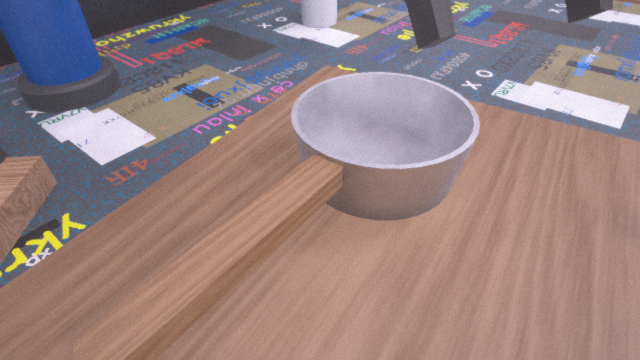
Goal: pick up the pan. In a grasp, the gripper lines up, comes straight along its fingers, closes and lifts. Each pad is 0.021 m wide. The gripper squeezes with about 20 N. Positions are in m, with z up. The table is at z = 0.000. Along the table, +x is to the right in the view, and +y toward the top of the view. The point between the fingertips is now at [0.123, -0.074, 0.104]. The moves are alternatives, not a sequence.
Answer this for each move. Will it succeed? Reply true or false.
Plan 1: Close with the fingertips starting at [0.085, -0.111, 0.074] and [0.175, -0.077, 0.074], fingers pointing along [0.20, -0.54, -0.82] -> false
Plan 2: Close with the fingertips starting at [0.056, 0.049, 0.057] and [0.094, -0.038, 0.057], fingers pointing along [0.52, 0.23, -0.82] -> false
